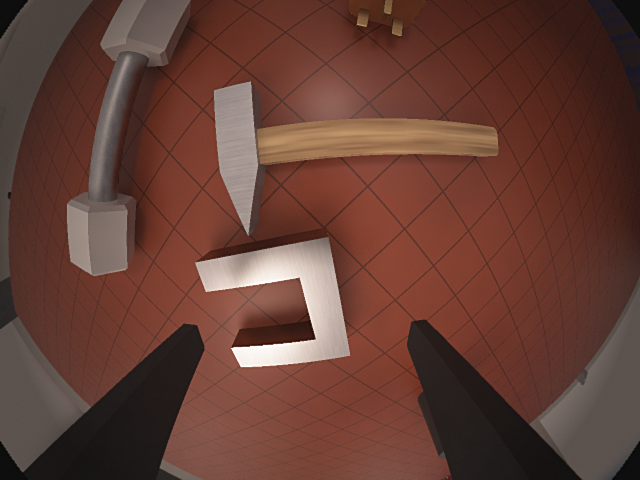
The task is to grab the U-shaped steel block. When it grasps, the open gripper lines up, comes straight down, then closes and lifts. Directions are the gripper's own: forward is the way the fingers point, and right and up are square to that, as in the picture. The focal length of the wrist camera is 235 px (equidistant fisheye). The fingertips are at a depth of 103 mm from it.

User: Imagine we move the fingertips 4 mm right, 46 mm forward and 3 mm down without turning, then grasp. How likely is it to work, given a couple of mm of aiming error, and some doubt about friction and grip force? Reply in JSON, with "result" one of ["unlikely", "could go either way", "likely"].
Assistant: {"result": "likely"}

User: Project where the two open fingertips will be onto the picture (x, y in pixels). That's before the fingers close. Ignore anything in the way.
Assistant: (234, 297) and (391, 293)

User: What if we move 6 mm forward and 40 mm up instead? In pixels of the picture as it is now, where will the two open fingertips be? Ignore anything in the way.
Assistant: (186, 260) and (415, 252)

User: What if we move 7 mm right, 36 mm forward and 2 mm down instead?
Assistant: (234, 304) and (400, 299)

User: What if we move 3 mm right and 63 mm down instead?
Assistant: (235, 407) and (395, 404)

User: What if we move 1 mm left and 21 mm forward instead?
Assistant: (213, 314) and (395, 310)

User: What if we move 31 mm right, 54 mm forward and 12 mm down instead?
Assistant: (276, 304) and (420, 296)

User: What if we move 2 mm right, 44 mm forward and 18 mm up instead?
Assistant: (225, 270) and (391, 265)

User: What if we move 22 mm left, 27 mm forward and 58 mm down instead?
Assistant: (211, 370) and (352, 375)
